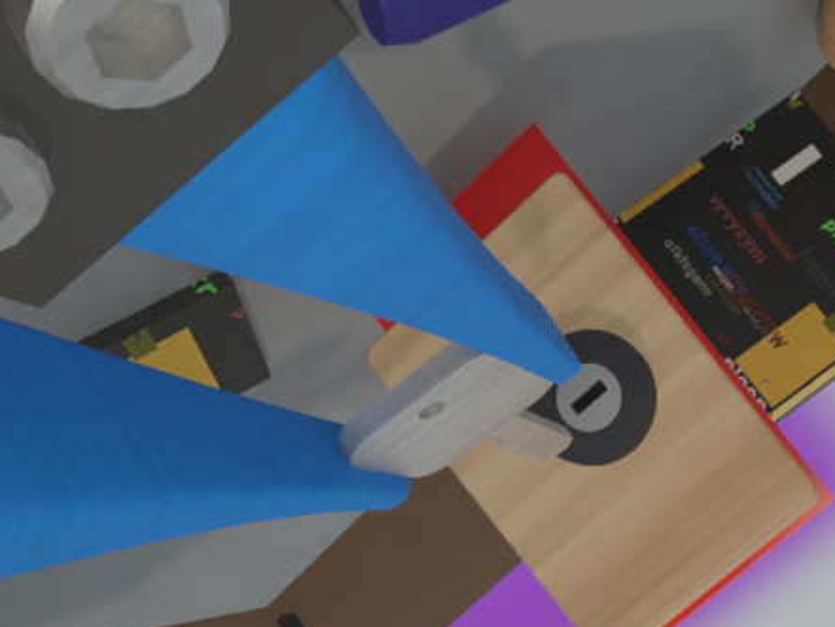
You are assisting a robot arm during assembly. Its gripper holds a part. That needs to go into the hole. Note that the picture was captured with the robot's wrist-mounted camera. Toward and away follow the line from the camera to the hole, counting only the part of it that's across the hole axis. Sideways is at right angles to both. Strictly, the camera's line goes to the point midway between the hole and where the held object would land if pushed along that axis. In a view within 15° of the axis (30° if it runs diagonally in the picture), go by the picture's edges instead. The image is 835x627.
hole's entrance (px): [588, 397]
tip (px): [558, 446]
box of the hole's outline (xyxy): [569, 379, 608, 415]
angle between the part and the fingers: 1.6°
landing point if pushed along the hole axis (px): [585, 455]
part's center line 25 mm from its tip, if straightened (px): [511, 432]
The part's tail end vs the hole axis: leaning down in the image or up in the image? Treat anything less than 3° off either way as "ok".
ok
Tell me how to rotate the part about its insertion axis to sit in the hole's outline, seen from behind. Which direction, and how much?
Counterclockwise, 5.4 degrees
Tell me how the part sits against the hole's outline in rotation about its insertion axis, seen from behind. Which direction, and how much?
Clockwise, 5.4 degrees
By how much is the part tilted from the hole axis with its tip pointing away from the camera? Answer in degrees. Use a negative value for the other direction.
-1.5
